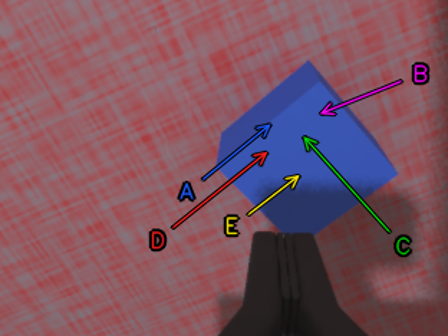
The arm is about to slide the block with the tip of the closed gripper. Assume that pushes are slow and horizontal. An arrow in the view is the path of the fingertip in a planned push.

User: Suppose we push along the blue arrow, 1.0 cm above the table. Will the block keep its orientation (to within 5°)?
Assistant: No

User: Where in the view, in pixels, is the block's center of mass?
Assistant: (303, 151)

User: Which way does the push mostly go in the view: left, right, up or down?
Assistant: right

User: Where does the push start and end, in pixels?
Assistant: From (203, 179) to (269, 125)
